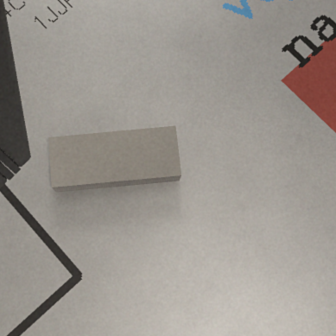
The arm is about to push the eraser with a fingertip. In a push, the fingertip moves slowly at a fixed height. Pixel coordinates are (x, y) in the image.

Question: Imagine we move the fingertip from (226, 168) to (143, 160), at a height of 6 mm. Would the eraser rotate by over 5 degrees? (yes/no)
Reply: no
